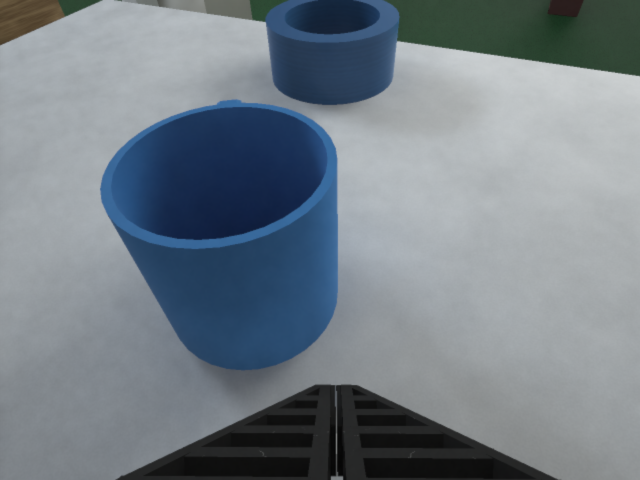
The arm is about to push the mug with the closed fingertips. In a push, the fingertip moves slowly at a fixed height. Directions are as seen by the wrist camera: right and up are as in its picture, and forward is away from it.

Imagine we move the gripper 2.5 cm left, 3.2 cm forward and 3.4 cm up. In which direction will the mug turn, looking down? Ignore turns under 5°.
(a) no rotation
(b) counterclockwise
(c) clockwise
a

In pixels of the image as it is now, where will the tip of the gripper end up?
(267, 280)

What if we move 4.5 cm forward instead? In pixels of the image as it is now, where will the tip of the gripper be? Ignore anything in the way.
(331, 361)

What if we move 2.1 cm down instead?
(336, 477)

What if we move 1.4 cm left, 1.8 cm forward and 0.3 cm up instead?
(293, 376)
